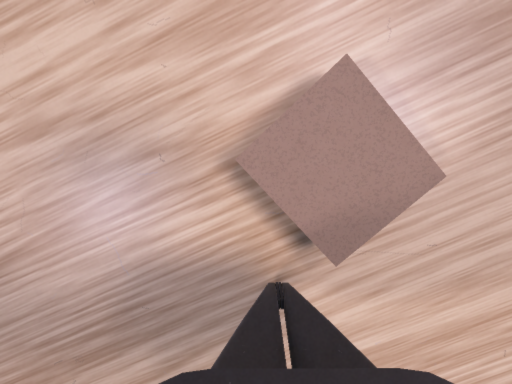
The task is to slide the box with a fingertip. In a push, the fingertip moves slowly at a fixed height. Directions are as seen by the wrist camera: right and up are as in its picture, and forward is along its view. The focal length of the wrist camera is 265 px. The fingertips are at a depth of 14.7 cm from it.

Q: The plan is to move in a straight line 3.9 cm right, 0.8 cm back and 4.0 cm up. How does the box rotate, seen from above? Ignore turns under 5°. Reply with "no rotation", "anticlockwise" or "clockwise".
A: anticlockwise
